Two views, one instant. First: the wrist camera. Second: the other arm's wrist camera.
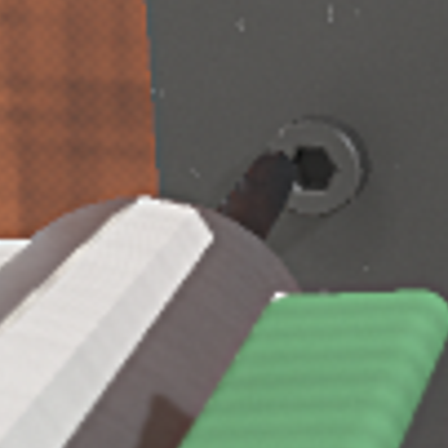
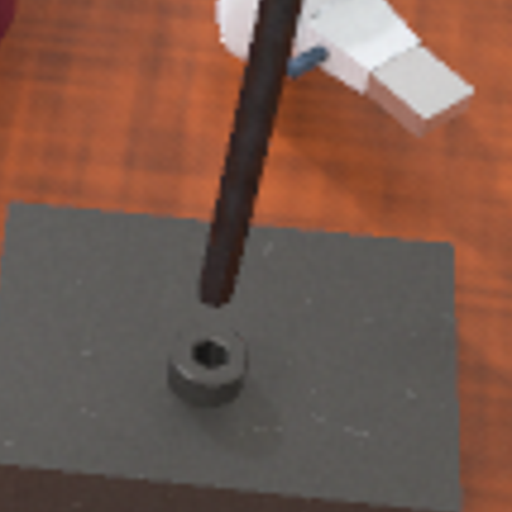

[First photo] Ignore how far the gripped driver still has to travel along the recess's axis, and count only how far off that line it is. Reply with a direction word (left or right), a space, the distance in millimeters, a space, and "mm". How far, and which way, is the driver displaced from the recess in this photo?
left 0.7 mm
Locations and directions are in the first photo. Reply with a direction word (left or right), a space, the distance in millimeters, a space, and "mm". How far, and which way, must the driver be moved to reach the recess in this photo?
right 0.7 mm
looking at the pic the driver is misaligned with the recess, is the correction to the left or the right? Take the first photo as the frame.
to the right
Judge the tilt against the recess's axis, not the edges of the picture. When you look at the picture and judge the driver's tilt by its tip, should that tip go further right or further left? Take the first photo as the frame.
The tip should go further right.
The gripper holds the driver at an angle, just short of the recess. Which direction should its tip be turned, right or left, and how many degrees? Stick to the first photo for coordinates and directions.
Right, 7 degrees
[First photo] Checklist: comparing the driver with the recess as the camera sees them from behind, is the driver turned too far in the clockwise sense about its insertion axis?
No
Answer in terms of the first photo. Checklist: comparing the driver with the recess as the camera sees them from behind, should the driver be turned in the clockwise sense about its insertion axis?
Yes
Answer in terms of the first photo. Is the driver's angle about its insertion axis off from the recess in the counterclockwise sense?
Yes.
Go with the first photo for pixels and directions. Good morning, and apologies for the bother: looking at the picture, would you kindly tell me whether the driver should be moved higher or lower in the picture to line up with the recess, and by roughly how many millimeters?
Lower, by 1.4 mm
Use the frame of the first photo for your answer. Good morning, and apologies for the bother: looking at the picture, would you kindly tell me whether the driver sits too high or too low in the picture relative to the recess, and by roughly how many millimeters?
Too high, by 1.4 mm
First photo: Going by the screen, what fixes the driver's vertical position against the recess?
Bring it lower
